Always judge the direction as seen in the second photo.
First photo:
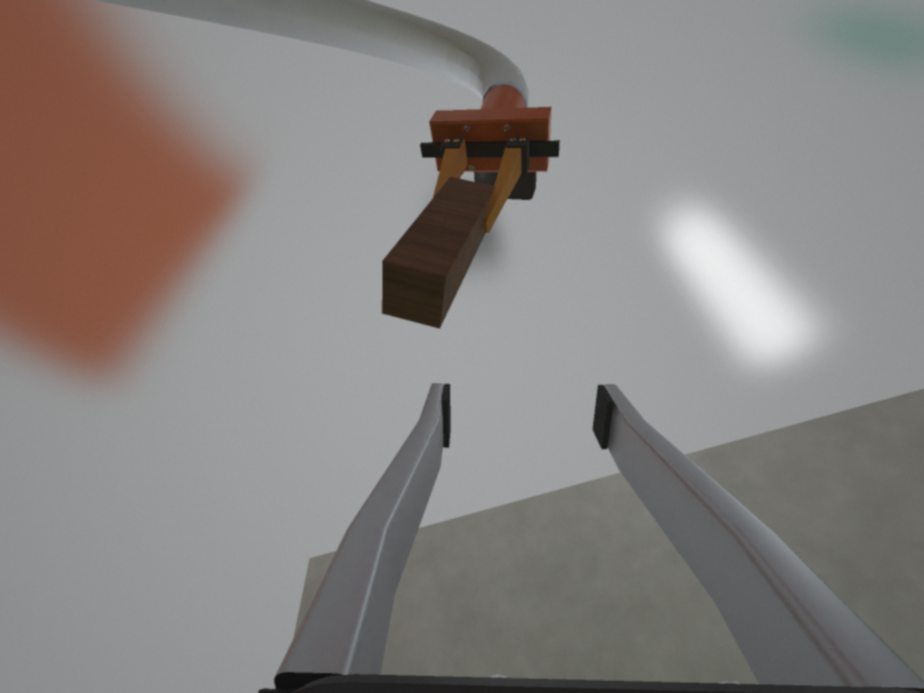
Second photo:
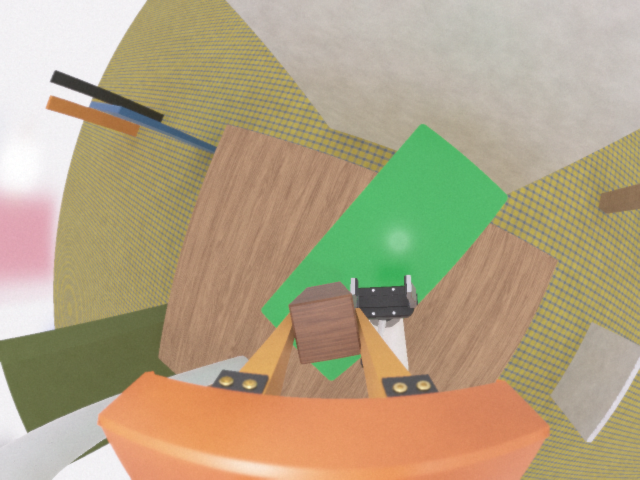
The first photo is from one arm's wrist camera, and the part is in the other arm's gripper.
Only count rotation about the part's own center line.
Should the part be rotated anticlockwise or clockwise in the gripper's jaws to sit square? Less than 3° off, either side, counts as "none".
clockwise
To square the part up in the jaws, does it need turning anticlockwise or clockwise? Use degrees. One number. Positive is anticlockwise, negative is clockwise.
-12
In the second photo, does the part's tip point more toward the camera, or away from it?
away
